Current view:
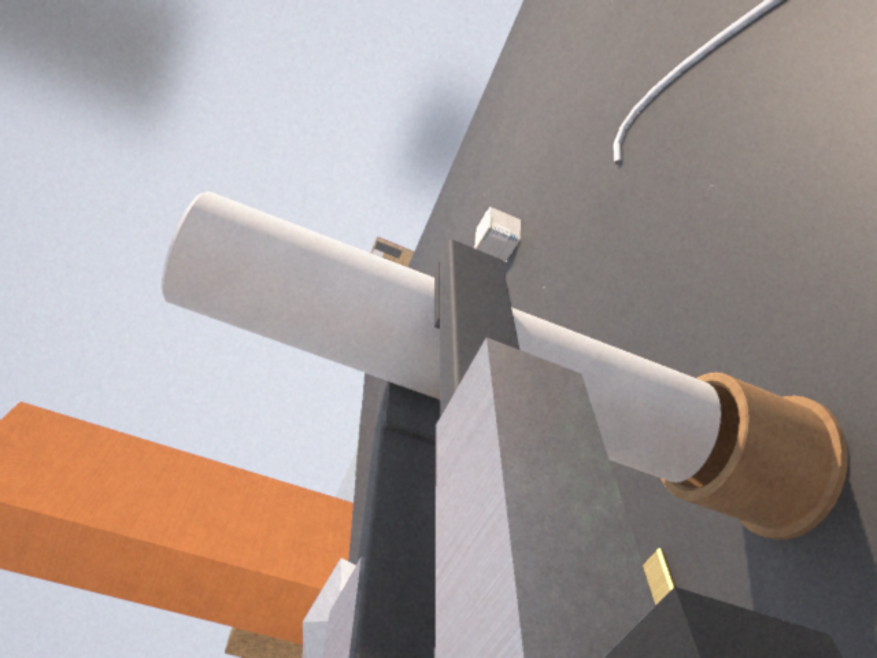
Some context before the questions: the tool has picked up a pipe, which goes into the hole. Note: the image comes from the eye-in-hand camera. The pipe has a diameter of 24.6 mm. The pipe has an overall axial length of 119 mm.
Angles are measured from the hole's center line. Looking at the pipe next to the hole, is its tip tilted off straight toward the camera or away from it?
Its tip is tilted off toward the camera.
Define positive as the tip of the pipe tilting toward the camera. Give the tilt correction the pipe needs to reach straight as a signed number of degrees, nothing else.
-4.0
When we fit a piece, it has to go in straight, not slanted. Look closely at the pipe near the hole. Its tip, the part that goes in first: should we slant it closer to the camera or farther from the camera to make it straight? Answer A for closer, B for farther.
B
